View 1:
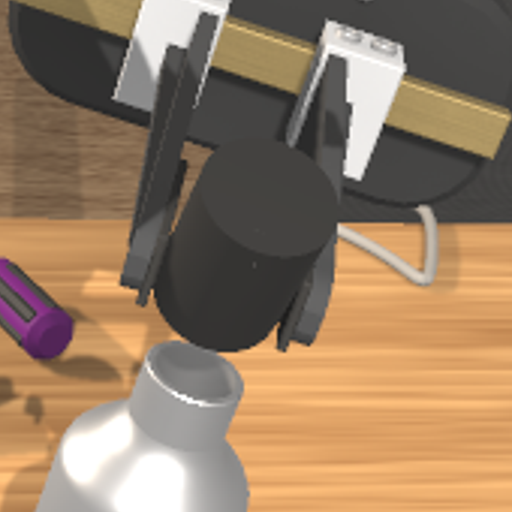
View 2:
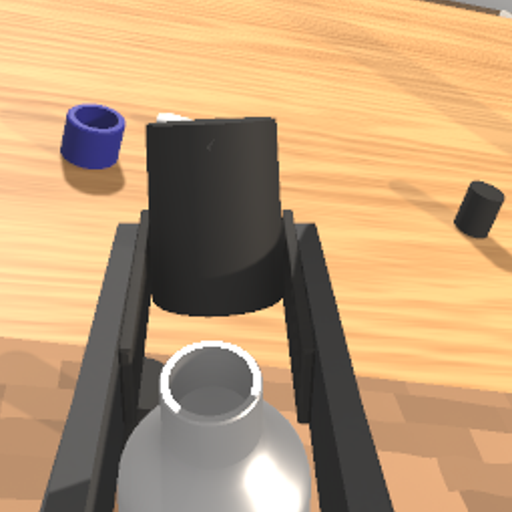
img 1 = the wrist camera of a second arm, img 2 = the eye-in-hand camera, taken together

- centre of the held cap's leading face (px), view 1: [216, 294]
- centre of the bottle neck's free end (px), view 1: [195, 371]
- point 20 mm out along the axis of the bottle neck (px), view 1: [237, 267]
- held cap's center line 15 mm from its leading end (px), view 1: [245, 241]
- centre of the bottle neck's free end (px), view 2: [210, 379]
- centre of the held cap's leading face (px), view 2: [218, 296]
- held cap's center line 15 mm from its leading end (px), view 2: [214, 196]
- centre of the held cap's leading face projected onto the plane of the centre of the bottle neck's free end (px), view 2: [220, 370]
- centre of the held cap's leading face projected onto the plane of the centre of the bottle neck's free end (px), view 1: [185, 373]

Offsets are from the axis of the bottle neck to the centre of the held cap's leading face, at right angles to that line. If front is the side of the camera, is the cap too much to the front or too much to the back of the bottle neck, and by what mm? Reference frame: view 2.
Too much to the back, 1.6 mm.

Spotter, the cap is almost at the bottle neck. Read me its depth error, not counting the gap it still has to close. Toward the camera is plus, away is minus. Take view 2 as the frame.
-1.6 mm

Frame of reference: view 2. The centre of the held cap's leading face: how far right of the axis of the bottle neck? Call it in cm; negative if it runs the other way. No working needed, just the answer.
0.17

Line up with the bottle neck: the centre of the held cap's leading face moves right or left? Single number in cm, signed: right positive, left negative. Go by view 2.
-0.17

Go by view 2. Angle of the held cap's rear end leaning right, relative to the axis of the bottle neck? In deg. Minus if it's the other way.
-1

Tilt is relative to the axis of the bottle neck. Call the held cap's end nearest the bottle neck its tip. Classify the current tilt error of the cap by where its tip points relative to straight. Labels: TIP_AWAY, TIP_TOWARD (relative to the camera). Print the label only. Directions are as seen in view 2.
TIP_TOWARD

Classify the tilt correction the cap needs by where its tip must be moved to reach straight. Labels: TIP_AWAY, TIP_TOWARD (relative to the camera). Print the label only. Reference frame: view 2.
TIP_AWAY

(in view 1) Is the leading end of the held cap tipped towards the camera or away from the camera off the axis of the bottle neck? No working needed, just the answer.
away

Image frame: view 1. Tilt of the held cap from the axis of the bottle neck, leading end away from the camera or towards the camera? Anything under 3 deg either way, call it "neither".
away

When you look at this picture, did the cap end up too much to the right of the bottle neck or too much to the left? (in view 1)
left
